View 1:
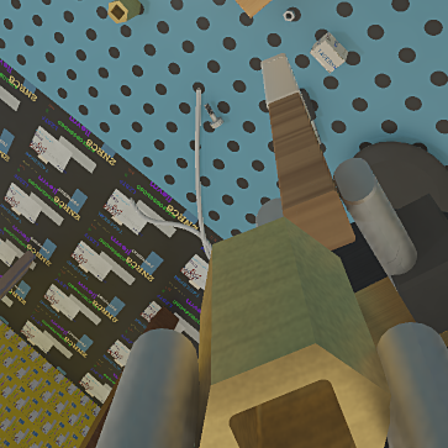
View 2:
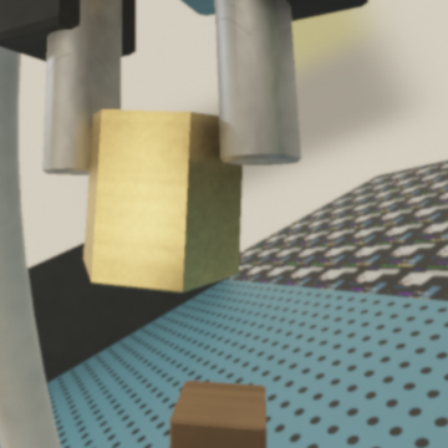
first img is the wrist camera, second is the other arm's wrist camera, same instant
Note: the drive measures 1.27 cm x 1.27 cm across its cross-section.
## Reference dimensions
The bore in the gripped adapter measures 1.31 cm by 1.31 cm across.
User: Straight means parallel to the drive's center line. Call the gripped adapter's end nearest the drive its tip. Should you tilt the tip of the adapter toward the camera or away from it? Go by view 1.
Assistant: away

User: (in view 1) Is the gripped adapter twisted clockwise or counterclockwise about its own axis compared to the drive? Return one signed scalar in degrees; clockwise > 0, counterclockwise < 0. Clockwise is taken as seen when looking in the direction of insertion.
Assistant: 2

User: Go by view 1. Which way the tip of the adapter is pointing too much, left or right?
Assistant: It points too much to the left.

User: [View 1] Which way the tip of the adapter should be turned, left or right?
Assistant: It should be turned to the right.

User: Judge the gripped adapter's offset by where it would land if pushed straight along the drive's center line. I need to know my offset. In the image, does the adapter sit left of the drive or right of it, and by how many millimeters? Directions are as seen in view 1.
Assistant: Left of it, 11 mm

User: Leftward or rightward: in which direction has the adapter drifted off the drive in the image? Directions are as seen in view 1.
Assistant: Leftward

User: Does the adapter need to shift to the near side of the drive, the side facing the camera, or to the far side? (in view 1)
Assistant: far
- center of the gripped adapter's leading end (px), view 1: (270, 284)
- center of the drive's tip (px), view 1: (319, 225)
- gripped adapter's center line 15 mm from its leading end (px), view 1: (283, 363)
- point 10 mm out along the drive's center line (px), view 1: (327, 256)
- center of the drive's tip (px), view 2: (221, 402)
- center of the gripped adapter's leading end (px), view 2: (158, 267)
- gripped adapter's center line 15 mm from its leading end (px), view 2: (163, 175)
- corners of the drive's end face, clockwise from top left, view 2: (185, 380), (265, 385), (265, 430), (168, 423)
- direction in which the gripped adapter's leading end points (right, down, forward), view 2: [-0.04, 1.00, -0.08]
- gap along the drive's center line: 18 mm
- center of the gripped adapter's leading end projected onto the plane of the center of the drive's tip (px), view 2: (157, 383)
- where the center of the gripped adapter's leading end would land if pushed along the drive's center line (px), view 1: (266, 224)

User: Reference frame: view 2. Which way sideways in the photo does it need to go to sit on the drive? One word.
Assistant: right

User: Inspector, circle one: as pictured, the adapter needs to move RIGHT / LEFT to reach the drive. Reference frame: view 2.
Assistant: Right
